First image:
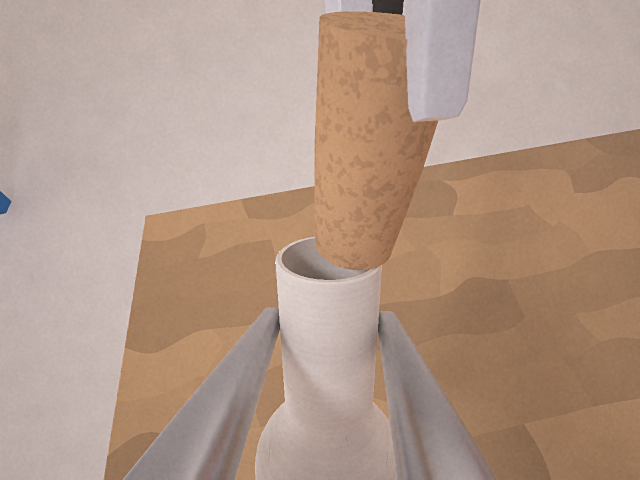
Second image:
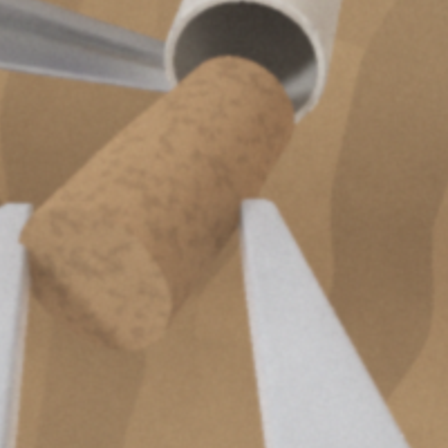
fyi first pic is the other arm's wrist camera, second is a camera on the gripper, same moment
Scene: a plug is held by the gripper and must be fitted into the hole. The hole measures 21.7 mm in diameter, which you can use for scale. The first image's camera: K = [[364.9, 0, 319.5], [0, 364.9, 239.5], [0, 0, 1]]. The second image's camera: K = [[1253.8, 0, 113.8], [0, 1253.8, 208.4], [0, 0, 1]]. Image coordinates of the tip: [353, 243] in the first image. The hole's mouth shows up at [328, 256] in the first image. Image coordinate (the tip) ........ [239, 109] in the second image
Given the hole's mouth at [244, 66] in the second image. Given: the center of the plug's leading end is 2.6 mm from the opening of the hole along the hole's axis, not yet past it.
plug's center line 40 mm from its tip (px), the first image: [386, 52]
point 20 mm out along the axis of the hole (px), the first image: [328, 169]
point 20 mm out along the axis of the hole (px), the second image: [223, 139]
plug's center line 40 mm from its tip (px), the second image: [107, 262]
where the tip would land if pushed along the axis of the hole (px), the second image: [242, 100]
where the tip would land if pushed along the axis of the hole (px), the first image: [353, 253]

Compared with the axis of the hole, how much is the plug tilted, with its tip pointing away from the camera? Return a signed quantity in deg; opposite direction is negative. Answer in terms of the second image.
-5

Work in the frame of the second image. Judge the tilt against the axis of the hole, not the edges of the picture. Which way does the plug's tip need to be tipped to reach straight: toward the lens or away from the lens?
Away from the lens, by 5°.

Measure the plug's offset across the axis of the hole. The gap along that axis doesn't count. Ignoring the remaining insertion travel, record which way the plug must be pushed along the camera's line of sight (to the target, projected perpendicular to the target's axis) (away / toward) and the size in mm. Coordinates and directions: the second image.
Toward, 6 mm

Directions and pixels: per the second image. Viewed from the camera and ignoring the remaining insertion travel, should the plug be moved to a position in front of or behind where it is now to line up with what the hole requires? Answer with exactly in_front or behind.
in_front

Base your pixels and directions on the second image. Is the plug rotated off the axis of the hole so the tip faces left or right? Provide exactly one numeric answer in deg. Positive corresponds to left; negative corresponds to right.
-16

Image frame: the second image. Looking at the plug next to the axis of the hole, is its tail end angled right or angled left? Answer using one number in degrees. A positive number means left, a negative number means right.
16
